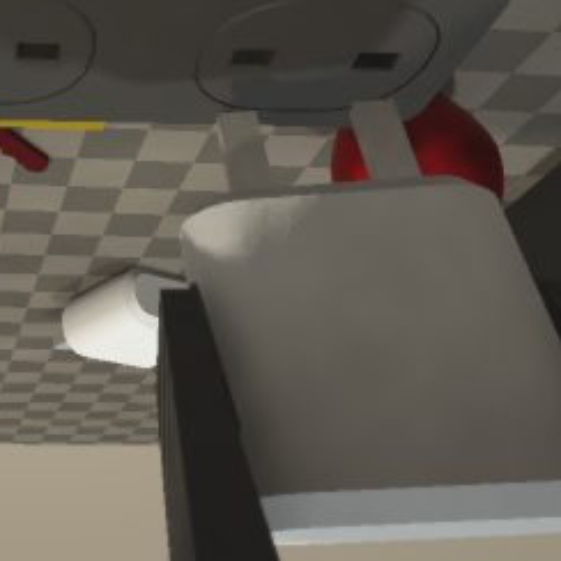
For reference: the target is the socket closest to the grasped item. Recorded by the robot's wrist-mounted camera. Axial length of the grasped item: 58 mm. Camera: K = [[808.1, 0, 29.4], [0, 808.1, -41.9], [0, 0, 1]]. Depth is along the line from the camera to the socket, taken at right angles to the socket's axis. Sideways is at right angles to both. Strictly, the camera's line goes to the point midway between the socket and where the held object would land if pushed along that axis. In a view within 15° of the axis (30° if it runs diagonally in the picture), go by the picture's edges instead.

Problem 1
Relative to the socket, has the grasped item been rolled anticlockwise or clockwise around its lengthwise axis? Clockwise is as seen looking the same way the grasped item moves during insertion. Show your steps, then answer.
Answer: Across its leading end, its midline runs from (216, 117) to (389, 102)
Matched to the socket, that would run from (218, 108) to (384, 111)
So it's rolled about 11° anticlockwise
Final answer: Anticlockwise

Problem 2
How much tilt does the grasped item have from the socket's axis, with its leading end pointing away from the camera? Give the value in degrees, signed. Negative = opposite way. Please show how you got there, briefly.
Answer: If it were straight, the grasped item would be seen about 60° from end-on
It's seen about 60° from end-on
Its rear end leans 60 - 60 = 0°
Final answer: 0

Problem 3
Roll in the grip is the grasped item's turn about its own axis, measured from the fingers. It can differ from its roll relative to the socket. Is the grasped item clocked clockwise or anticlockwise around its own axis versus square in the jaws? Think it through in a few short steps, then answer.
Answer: Across its leading end, its midline runs from (216, 117) to (389, 102)
Square in the fingers, that would run from (217, 112) to (386, 108)
So it's rolled about 7° anticlockwise
Final answer: Anticlockwise

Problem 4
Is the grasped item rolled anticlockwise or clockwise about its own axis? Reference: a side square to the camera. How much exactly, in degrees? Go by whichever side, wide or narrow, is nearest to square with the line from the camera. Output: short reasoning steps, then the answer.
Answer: Across its leading end, its midline runs from (216, 117) to (389, 102)
Square to the camera, that would run from (218, 128) to (390, 90)
So it's rolled about 15° clockwise
Final answer: Clockwise, 15°
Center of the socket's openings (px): (314, 60)
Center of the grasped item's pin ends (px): (302, 110)
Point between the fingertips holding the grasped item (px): (357, 329)
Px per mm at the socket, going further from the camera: 3.1
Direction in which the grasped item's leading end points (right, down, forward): [-0.02, -0.74, 0.67]
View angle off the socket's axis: 58°
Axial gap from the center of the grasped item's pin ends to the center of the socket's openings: 9.7 mm
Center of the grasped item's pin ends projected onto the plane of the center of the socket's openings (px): (288, 62)
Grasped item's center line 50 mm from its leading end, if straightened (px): (402, 456)
